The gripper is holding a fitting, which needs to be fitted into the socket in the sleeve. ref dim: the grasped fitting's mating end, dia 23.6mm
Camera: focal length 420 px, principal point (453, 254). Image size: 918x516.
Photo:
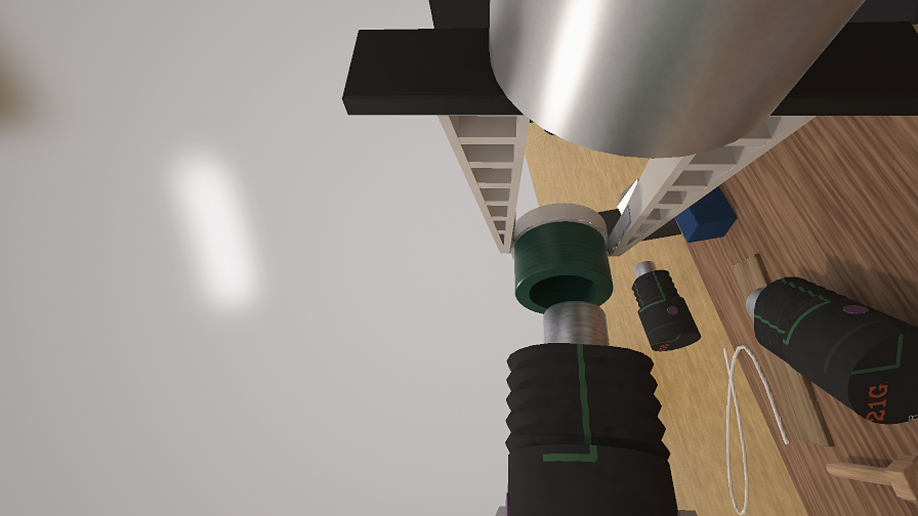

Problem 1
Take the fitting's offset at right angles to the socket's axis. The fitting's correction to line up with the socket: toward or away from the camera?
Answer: Toward
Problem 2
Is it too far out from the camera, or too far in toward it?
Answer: Too far out from the camera, 2.7 mm.
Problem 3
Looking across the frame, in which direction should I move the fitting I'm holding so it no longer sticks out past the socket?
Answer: To the left.
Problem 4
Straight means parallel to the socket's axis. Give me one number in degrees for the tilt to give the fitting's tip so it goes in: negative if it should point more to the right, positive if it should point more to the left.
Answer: +2°
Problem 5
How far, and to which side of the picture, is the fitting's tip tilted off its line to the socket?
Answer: 2° to the right
